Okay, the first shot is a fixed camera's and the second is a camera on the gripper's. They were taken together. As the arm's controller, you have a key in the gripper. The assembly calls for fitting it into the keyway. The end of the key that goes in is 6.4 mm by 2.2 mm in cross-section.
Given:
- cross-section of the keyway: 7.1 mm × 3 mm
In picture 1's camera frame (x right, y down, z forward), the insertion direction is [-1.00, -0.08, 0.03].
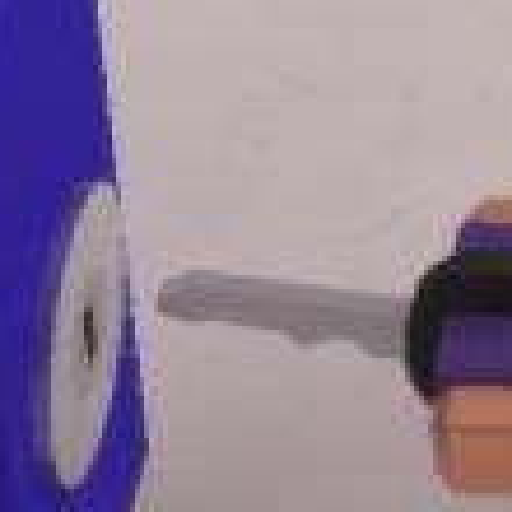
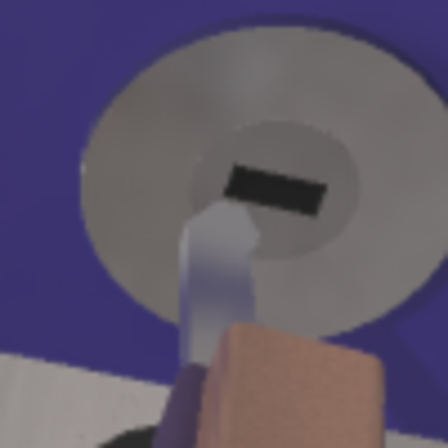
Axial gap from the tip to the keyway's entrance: 0.007 m
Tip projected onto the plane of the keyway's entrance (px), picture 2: (226, 160)
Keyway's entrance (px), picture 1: (89, 333)
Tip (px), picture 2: (226, 215)
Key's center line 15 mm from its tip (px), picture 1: (320, 318)
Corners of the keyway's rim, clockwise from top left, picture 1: (89, 295), (96, 347), (88, 371), (81, 319)

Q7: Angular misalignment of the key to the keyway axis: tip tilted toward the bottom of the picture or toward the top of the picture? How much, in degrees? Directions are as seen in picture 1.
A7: 3° up

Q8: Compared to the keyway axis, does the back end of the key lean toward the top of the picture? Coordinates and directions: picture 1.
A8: No
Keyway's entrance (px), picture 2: (275, 190)
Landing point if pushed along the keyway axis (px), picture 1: (89, 290)
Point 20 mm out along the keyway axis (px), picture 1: (303, 352)
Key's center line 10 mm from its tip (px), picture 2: (230, 310)
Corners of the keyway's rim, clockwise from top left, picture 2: (233, 163), (328, 184), (316, 217), (222, 196)
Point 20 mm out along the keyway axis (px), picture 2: (281, 369)
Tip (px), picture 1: (159, 296)

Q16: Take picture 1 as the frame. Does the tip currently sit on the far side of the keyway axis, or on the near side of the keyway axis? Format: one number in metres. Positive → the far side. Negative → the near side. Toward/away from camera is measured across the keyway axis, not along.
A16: -0.002

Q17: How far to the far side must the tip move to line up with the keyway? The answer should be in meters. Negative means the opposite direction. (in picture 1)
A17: 0.002

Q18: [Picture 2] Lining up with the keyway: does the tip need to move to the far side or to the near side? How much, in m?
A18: 0.003 m to the far side

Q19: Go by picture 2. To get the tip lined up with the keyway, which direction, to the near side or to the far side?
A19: Far side

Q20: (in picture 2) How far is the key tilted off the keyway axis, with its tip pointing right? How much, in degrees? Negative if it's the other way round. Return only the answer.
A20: -1
